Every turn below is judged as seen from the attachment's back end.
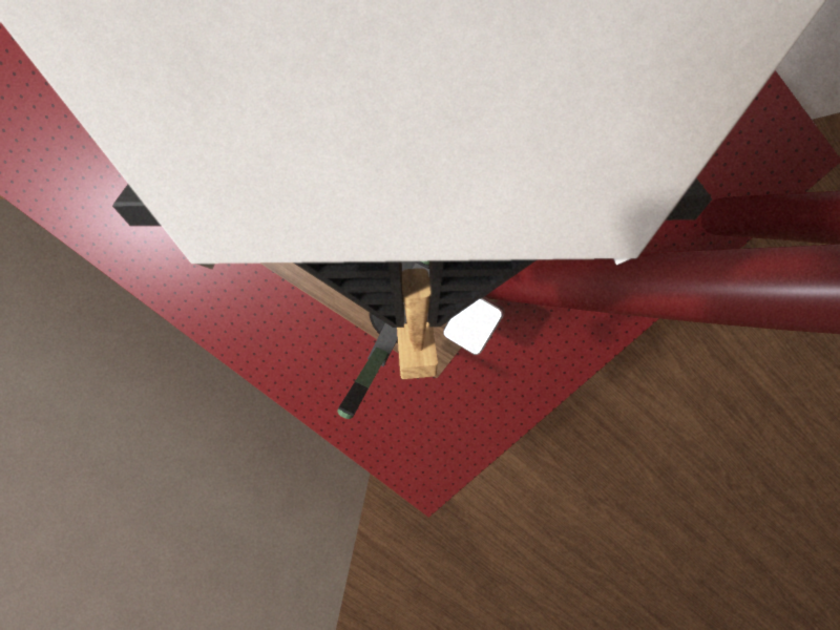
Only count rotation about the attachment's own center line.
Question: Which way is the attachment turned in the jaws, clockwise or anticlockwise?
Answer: Anticlockwise
